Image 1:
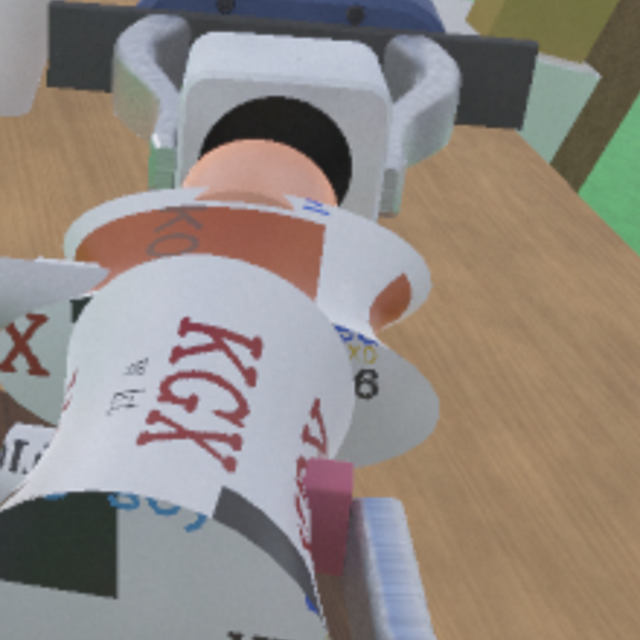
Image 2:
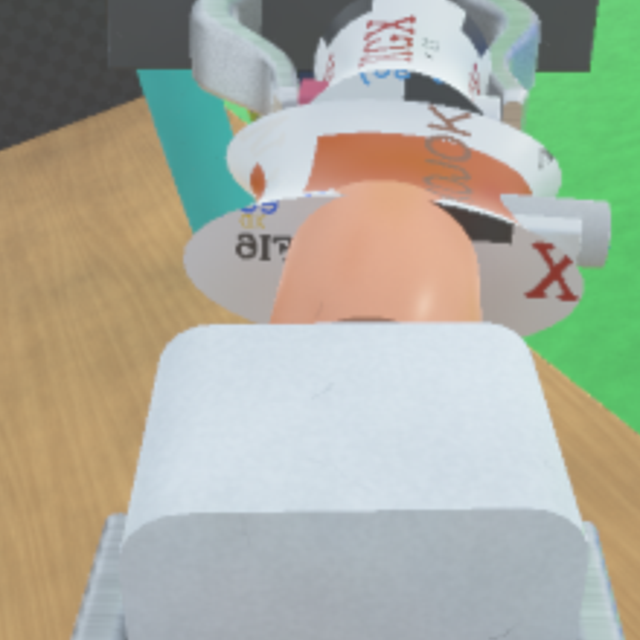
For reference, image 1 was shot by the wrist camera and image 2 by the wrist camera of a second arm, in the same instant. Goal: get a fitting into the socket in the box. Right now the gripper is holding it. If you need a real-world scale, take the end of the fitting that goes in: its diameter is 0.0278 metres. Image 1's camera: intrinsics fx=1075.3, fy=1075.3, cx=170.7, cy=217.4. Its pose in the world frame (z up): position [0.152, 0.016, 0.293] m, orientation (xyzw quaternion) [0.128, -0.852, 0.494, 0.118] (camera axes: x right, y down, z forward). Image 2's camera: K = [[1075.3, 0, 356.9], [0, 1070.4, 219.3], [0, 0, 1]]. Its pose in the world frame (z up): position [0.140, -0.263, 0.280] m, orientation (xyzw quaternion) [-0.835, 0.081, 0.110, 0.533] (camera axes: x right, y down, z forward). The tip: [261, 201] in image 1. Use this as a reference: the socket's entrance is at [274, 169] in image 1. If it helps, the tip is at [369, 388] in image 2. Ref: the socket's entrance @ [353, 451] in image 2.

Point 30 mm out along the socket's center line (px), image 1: [276, 239]
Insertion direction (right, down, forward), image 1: [0.08, -0.42, 0.91]
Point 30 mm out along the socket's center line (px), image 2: [346, 304]
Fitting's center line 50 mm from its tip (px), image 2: [389, 198]
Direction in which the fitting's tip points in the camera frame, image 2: [-0.07, 0.48, -0.87]
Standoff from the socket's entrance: 12.8 mm
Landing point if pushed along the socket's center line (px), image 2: [375, 458]
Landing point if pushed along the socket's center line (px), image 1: [261, 173]
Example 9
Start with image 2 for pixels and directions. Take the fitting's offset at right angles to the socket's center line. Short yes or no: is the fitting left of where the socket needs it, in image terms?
No
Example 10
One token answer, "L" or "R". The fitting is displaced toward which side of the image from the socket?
R
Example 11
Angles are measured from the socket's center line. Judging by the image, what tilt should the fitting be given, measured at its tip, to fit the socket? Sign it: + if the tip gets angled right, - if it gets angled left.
6°
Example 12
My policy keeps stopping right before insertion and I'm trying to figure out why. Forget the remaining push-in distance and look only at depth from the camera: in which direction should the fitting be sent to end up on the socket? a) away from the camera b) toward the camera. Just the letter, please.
b
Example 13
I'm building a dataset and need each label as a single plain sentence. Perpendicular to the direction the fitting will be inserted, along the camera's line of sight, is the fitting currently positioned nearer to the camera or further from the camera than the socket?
It is positioned further from the camera.
